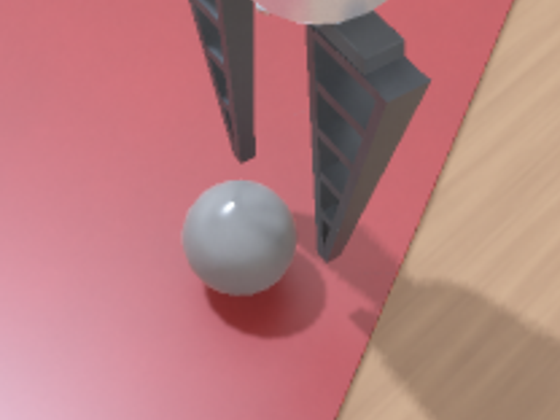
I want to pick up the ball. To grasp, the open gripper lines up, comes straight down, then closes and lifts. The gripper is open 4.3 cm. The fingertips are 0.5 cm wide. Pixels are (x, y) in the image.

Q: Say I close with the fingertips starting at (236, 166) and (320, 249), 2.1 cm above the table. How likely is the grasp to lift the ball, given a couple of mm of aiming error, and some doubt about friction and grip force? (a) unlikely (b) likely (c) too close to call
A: a
